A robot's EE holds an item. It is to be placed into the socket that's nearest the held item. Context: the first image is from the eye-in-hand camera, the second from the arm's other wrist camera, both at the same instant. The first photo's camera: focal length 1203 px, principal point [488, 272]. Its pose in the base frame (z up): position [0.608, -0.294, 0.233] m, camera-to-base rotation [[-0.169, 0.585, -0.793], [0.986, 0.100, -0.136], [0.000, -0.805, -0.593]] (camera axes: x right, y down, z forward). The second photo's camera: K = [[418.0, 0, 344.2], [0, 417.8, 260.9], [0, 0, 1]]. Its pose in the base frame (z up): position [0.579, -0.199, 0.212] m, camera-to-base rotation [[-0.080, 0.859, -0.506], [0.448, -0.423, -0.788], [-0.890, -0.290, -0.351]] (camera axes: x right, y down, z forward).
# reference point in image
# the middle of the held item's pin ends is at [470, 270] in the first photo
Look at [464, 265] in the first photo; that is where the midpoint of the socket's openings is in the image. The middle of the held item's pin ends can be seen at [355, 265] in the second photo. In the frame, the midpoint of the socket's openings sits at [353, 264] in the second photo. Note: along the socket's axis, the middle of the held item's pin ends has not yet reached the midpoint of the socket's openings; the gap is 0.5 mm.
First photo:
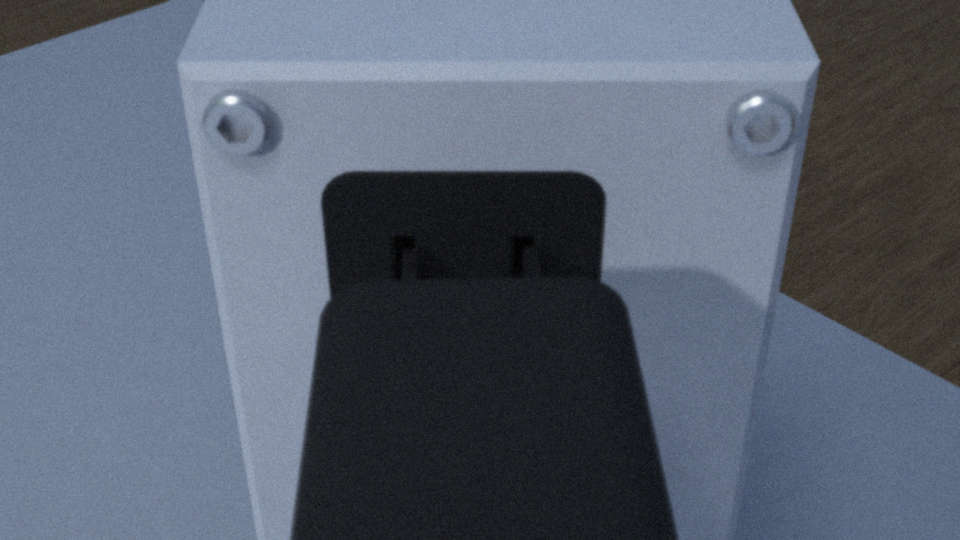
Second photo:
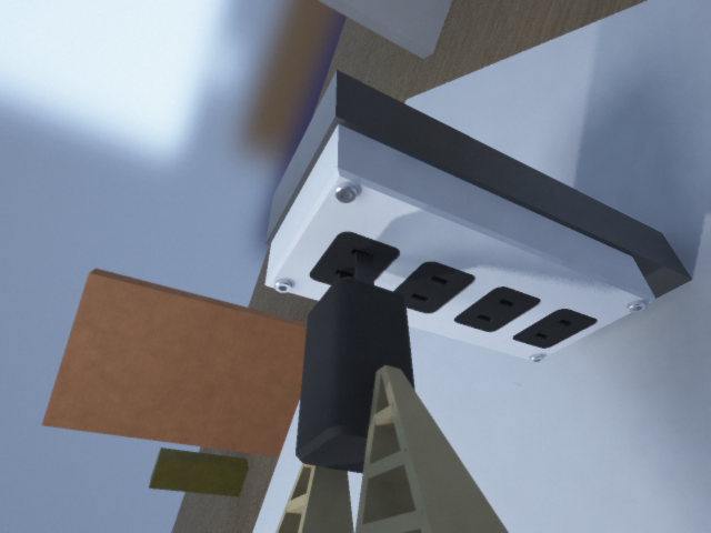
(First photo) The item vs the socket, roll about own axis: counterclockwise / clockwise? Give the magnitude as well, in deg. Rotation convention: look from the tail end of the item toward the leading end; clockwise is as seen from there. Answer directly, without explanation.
0°
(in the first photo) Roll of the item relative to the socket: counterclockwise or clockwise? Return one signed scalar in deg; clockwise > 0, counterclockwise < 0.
0
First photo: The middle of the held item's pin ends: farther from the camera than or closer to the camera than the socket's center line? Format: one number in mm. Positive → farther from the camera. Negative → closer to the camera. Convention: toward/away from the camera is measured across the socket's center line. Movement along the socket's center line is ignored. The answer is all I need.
0
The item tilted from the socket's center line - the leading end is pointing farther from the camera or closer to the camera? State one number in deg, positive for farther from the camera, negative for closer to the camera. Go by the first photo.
2
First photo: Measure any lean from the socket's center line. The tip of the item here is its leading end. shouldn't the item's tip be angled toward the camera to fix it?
yes
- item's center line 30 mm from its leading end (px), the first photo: [478, 467]
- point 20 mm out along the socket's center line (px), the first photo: [461, 390]
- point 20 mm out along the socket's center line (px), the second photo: [353, 313]
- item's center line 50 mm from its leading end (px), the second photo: [355, 403]
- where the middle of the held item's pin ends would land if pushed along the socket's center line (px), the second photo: [355, 264]
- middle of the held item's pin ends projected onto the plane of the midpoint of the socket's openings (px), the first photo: [470, 268]
